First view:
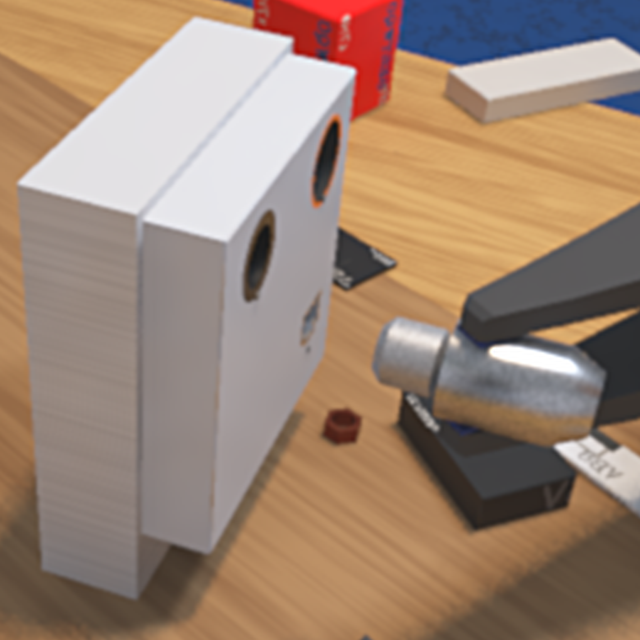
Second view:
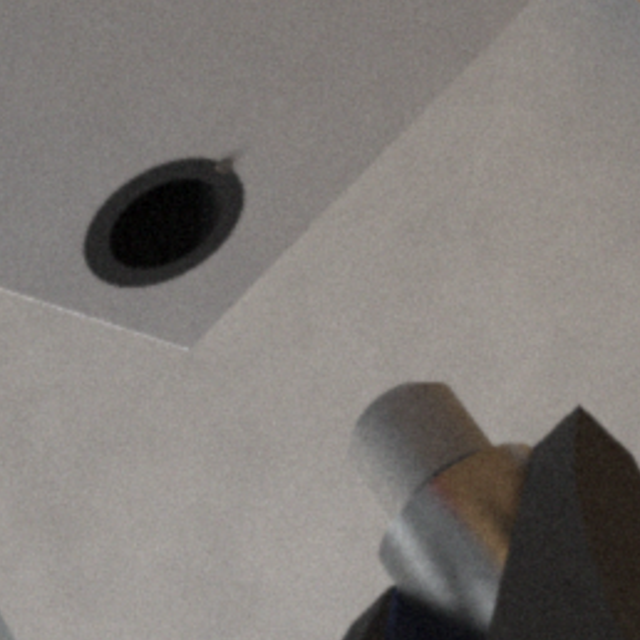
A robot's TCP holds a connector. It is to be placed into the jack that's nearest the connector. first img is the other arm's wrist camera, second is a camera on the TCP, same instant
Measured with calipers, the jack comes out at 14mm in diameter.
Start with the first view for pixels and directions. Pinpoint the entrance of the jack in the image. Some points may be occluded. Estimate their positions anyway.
(259, 256)

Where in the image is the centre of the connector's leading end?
(379, 347)

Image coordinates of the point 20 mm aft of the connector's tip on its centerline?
(478, 374)

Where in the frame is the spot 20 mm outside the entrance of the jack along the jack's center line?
(351, 280)

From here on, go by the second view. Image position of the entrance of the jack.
(166, 224)

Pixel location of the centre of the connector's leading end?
(391, 411)

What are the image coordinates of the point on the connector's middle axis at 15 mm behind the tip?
(464, 515)

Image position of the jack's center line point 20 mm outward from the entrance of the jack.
(246, 346)

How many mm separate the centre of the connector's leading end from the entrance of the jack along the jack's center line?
30.6 mm

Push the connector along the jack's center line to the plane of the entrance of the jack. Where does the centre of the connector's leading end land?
(263, 232)

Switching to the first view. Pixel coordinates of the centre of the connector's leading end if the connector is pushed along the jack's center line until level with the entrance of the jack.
(233, 309)

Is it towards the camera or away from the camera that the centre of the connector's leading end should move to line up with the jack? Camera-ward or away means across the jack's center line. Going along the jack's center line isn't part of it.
away

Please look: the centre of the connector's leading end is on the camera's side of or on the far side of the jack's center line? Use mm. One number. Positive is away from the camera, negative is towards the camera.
-8.8

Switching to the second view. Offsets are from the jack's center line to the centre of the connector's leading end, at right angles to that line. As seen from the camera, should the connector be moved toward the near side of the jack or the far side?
near
